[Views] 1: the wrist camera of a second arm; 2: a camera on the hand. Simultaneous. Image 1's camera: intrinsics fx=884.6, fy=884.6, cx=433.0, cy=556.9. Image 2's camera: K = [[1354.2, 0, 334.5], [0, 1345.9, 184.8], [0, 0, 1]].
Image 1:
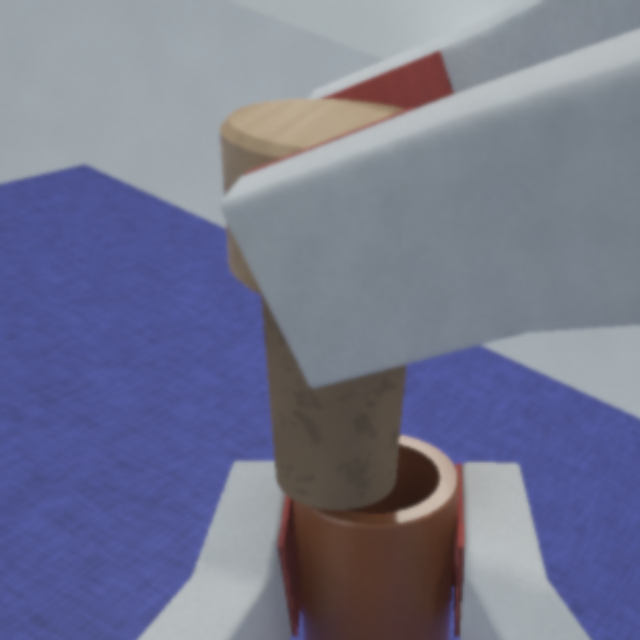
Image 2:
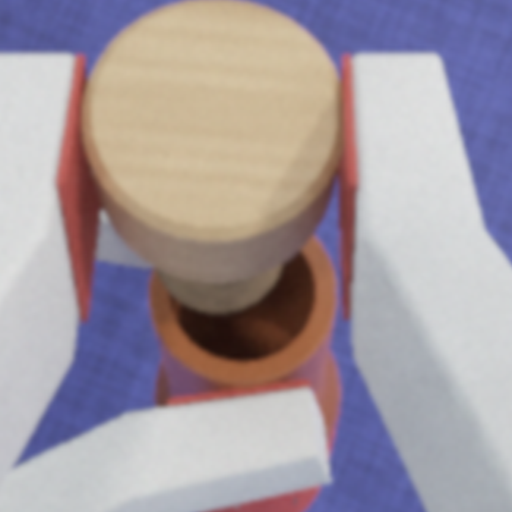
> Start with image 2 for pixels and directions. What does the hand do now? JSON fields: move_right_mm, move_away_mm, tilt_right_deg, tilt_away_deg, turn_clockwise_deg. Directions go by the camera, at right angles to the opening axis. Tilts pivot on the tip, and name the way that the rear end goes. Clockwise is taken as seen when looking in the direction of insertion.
{"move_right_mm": 2.7, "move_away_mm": -5.3, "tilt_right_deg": -1, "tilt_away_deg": 2, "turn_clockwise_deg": 0}
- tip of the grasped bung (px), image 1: [336, 475]
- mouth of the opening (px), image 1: [375, 475]
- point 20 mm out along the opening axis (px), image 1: [375, 344]
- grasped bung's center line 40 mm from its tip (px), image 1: [338, 168]
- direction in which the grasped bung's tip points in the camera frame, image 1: [-0.07, 0.79, 0.61]
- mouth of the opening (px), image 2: [243, 291]
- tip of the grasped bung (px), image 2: [218, 249]
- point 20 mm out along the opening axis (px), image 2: [240, 237]
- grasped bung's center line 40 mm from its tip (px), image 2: [215, 129]
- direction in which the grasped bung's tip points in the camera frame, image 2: [-0.07, 0.34, 0.94]
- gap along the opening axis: 1.5 mm
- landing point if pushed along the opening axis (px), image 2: [219, 253]
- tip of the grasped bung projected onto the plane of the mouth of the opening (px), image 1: [336, 484]
